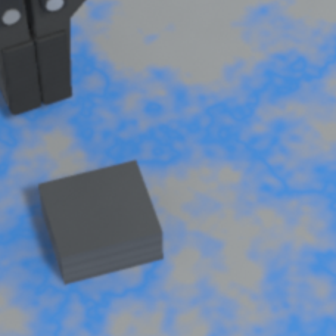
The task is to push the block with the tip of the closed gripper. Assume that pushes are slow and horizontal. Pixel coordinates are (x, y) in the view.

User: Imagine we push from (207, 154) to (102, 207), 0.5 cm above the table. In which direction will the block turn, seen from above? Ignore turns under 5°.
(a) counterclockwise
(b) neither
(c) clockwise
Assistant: a

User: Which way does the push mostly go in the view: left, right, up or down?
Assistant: left
